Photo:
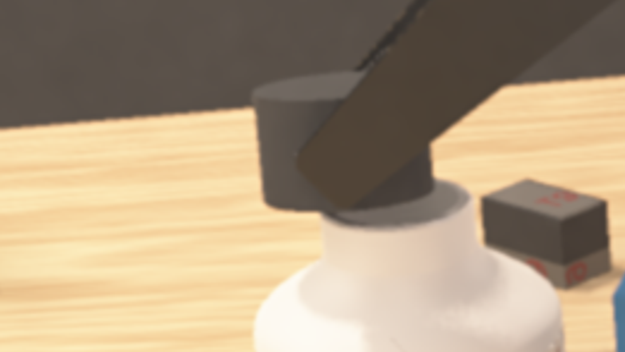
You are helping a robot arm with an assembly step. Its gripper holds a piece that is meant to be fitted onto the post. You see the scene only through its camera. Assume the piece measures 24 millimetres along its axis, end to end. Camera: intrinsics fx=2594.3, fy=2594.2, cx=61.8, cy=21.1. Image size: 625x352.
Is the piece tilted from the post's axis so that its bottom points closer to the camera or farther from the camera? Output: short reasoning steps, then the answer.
Bottom at [348, 195]
20 mm back along its center line: [340, 102]
If it were straight, that would be at [339, 105]
The difference has a component of 4.4 px farther from the camera
At about 1.45 px/mm, that's 4.4 / 1.45 = 3.0 mm
Its back end leans asin(3.0 / 20) = 9° that way, so its bottom points closer to the camera
=> closer
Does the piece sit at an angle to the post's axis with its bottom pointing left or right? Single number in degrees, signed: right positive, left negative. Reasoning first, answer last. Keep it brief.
Bottom at [348, 195]
20 mm back along its center line: [340, 102]
If it were straight, that would be at [339, 105]
The difference has a component of 0.8 px right
At about 4.77 px/mm, that's 0.8 / 4.77 = 0.2 mm
Its back end leans asin(0.2 / 20) = 1° that way, so its bottom points left
=> -1
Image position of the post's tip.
[395, 201]
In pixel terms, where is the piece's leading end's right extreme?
[435, 188]
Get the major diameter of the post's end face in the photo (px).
149 px
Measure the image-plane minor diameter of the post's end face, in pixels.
51 px
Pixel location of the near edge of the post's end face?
[398, 227]
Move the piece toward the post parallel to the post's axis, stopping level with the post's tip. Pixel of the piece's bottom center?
[349, 208]
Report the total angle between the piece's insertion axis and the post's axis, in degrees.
9°
